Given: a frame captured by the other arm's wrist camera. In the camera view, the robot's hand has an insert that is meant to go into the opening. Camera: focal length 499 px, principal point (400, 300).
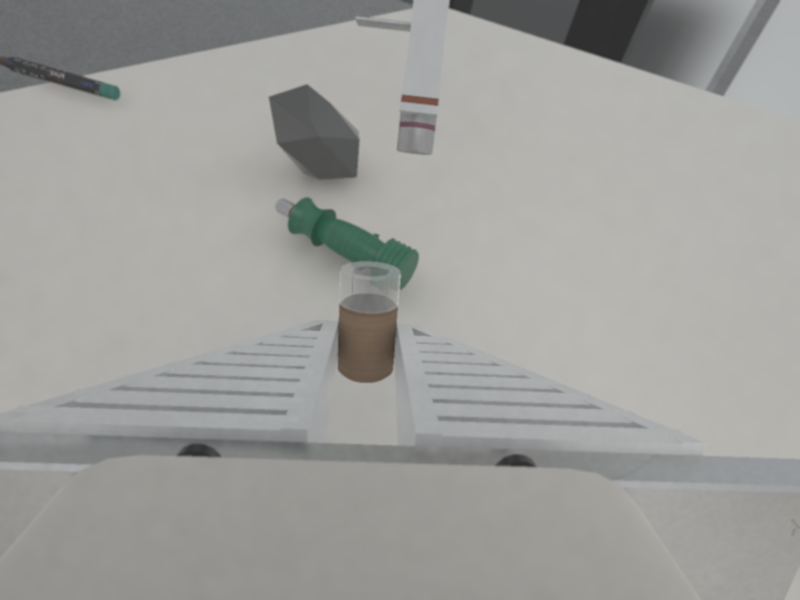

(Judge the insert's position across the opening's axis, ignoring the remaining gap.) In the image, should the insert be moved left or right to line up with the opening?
Left

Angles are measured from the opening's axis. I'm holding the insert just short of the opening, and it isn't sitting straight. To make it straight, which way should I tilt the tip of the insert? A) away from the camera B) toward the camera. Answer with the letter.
A

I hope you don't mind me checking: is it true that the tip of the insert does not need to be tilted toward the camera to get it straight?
Yes

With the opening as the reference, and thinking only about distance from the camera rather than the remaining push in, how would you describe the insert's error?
Closer to the camera than the target

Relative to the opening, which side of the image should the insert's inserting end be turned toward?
Right
